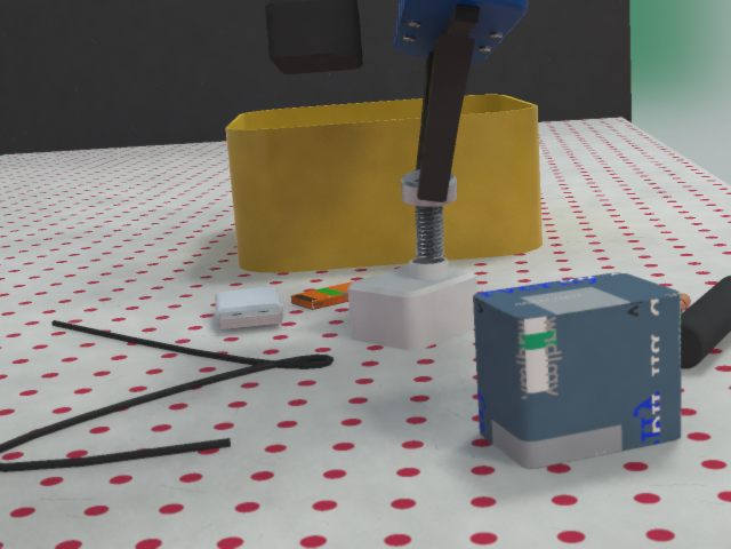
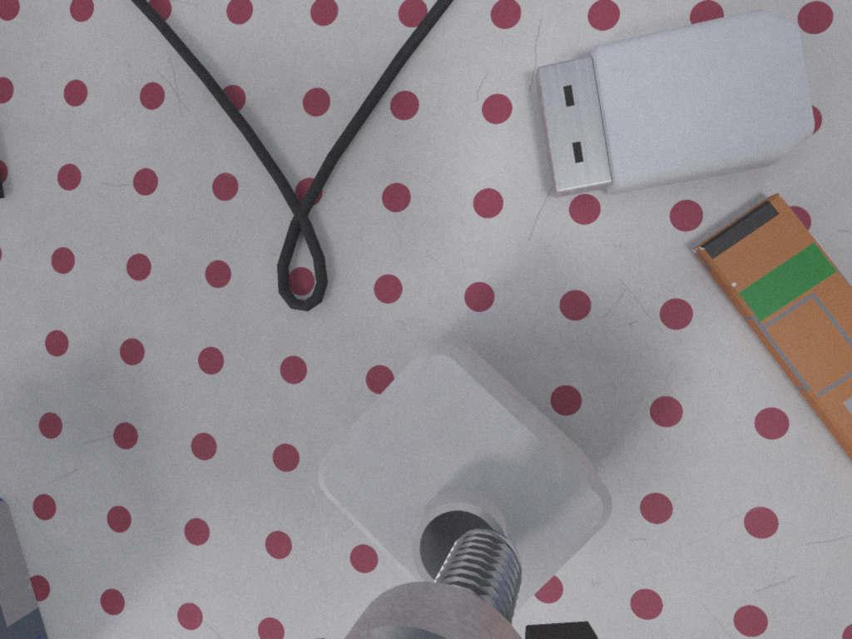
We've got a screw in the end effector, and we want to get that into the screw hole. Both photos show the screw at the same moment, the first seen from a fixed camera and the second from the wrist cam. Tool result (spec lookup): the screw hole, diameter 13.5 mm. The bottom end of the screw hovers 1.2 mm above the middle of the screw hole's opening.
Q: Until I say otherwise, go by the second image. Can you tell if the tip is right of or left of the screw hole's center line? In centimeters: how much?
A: 0.46 cm right
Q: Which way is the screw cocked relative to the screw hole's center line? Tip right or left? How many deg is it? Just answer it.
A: 11° right
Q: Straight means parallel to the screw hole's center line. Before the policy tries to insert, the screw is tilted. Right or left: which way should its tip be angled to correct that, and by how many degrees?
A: Left, 11 degrees
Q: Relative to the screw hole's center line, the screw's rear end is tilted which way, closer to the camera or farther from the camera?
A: Farther
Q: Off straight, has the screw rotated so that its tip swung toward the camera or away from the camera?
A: Toward the camera
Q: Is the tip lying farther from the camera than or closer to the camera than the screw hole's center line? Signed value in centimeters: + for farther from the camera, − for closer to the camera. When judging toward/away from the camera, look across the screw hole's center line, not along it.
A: 0.06
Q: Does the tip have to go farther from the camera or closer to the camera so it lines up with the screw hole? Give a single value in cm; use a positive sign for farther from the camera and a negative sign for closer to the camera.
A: -0.06
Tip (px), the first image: (430, 255)
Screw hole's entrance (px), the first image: (428, 260)
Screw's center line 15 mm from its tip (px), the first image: (429, 221)
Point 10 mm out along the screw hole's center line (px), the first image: (427, 236)
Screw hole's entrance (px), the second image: (459, 550)
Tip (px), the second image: (487, 562)
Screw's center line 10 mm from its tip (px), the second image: (473, 598)
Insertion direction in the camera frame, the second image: [0.13, -0.01, 0.99]
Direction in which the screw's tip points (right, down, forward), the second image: [0.31, -0.04, 0.95]
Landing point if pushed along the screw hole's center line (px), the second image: (487, 558)
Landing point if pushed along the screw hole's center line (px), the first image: (430, 258)
